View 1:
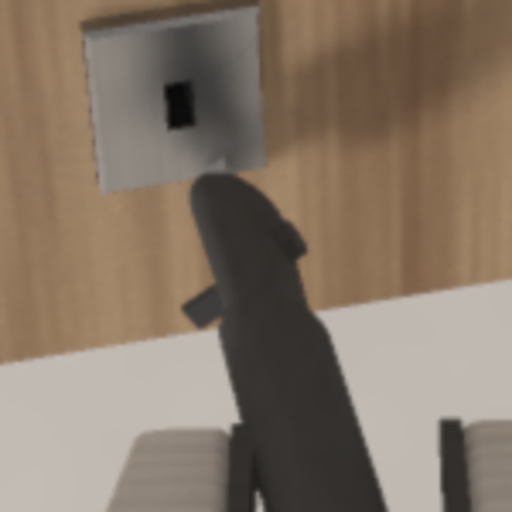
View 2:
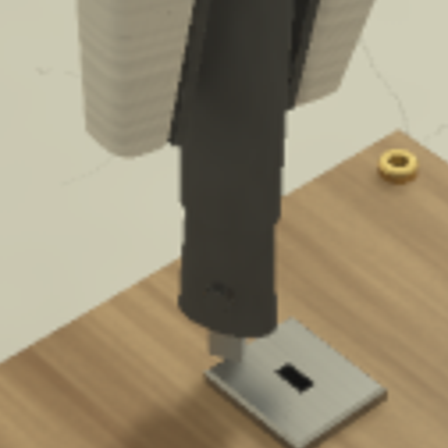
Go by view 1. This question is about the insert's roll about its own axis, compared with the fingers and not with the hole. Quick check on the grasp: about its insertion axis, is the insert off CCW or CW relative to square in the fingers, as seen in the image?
CCW

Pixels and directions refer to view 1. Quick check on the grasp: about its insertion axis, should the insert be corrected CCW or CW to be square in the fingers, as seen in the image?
CW

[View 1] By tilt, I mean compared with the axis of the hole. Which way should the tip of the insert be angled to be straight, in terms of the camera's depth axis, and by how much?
Toward the camera, 6°

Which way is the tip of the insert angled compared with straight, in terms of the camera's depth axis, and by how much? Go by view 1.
Away from the camera, 6°

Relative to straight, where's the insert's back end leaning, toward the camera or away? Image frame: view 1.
It's leaning toward the camera.

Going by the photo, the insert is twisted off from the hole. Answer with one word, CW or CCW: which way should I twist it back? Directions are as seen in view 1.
CW

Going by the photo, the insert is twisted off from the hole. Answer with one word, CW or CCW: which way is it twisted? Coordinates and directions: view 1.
CCW

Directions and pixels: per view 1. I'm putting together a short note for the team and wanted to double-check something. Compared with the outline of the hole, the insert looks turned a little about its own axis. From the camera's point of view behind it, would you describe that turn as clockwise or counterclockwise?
Counterclockwise

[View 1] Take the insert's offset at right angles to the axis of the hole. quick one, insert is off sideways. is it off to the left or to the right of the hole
to the right

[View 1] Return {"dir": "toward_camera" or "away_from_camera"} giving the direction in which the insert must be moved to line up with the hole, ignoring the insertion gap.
{"dir": "toward_camera"}

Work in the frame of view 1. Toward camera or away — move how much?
7.5 mm toward the camera.

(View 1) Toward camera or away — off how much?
7.5 mm away from the camera.
